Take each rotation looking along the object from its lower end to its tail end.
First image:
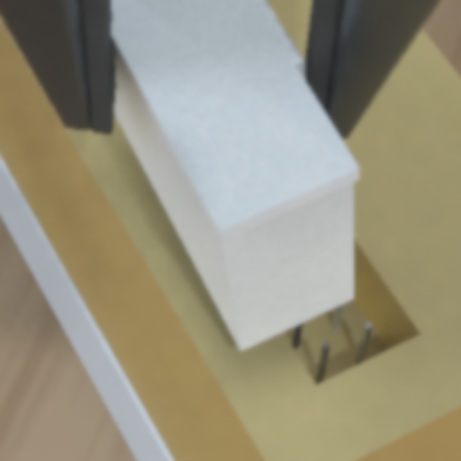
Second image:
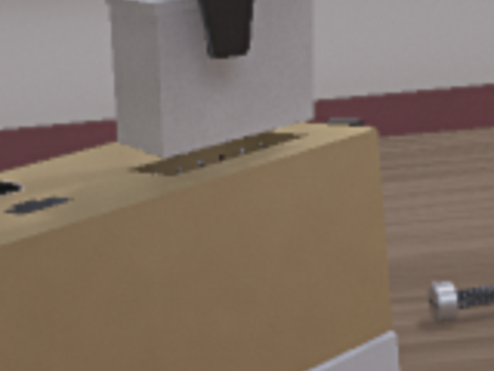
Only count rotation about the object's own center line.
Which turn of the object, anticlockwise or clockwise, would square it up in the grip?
anticlockwise
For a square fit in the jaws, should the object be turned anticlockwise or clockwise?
anticlockwise
